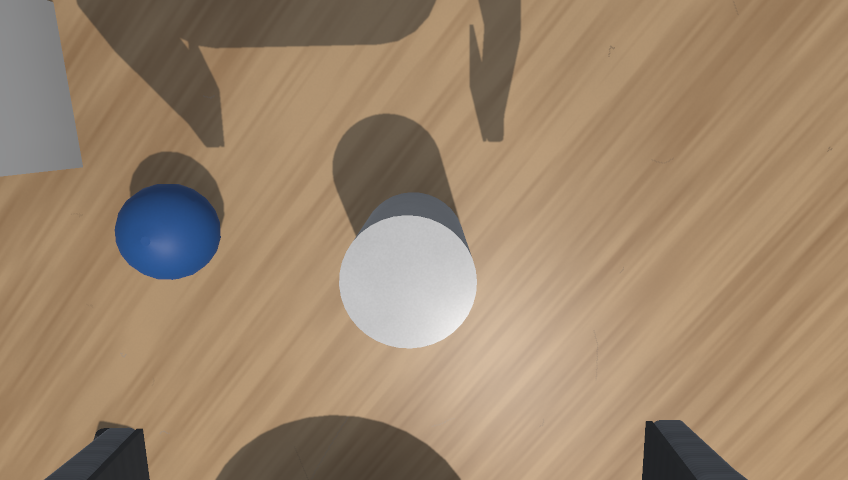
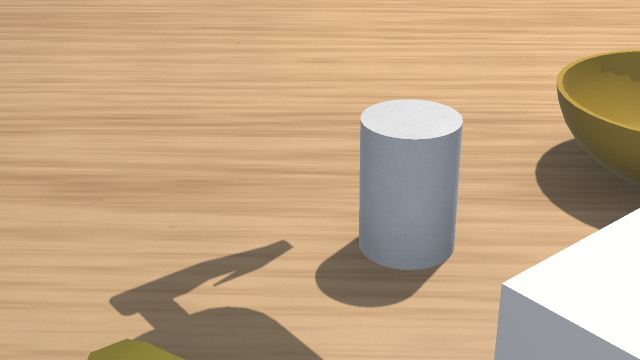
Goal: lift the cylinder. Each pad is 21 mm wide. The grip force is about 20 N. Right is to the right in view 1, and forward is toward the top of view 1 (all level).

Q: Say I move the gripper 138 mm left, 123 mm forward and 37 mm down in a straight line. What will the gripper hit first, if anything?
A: Nothing
